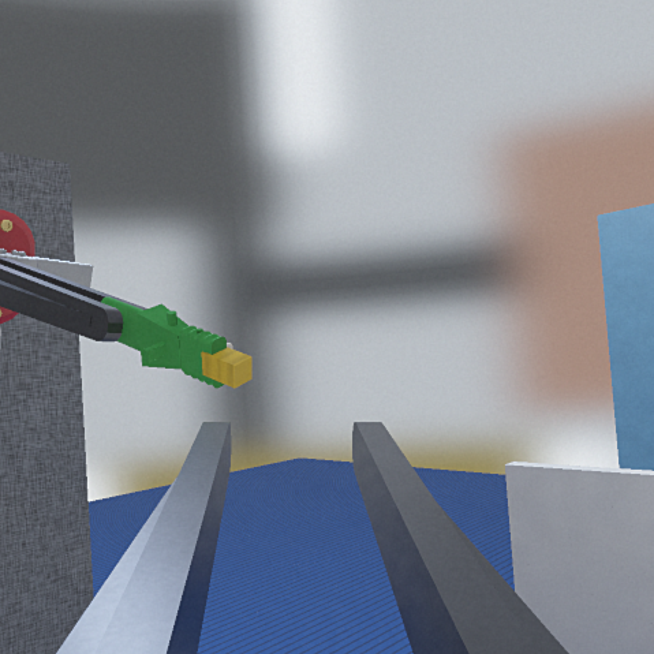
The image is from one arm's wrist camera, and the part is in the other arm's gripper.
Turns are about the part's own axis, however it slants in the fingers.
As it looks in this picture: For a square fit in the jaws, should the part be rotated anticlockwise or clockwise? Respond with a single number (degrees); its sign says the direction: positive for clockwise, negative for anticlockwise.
20
